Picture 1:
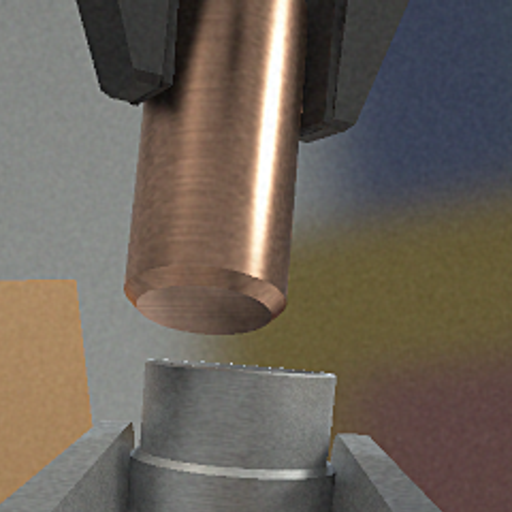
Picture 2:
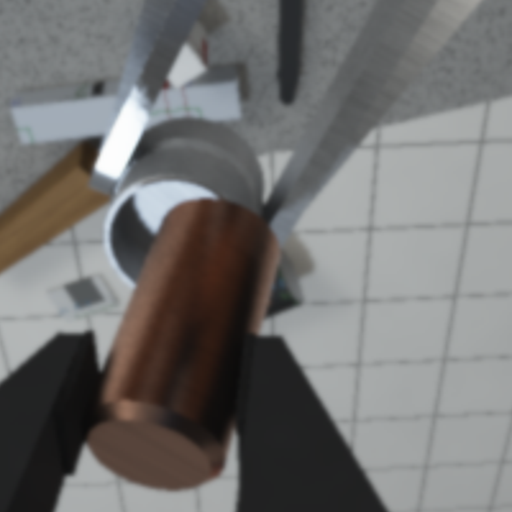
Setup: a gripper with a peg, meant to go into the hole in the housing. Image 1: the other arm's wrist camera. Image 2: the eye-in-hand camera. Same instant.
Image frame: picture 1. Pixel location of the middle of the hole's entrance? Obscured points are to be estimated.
x=240, y=367
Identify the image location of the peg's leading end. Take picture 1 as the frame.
x=204, y=312
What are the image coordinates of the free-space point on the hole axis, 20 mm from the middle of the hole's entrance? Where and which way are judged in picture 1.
x=251, y=239
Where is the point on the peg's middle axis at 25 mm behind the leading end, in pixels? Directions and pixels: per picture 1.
x=218, y=155
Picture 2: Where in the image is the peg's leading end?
x=221, y=236
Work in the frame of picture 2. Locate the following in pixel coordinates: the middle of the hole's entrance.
x=176, y=243
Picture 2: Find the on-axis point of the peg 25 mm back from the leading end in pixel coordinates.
x=189, y=334
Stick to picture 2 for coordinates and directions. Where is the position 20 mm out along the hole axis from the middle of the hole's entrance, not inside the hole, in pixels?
x=161, y=295
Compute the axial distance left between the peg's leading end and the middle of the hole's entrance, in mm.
7.9 mm
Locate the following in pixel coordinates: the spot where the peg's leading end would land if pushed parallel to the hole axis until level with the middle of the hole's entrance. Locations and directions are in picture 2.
x=225, y=218
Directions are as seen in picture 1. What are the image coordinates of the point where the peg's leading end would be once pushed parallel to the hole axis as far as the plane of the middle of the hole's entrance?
x=200, y=365
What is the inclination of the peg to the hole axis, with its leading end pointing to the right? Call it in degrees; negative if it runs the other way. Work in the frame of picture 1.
0
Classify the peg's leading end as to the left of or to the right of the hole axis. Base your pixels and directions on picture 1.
Left
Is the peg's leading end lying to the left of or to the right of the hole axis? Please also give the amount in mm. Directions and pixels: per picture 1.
Left, 6.4 mm
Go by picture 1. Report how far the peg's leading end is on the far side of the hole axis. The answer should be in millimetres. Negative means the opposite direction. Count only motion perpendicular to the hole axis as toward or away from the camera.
-10.2
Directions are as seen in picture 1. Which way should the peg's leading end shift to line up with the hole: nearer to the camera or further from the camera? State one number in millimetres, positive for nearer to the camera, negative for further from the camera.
-10.2
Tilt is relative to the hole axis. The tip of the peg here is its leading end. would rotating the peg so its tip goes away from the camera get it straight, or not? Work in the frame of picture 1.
yes
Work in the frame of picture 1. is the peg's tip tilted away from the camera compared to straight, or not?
no
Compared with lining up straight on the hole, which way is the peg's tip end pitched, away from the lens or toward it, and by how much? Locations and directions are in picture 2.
Toward the lens, 17°
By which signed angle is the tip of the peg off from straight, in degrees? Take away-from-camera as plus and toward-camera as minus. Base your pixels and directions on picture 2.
-17°
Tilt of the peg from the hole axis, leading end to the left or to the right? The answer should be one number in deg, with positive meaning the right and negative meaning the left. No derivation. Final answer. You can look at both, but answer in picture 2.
+5
